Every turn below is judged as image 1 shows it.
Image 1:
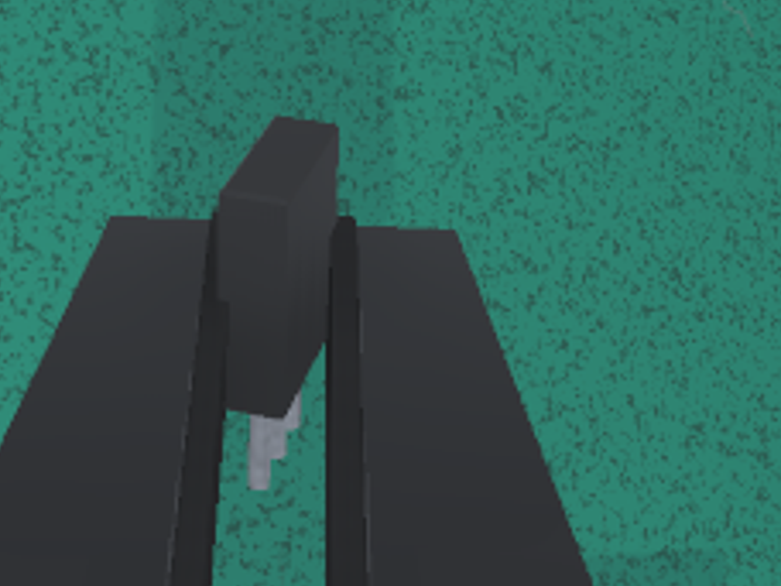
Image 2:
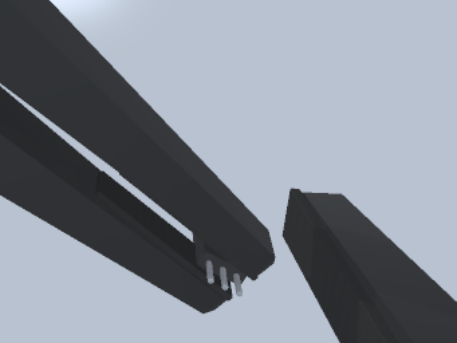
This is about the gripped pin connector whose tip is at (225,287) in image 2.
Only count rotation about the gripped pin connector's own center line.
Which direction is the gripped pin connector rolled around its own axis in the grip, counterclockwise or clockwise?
Clockwise
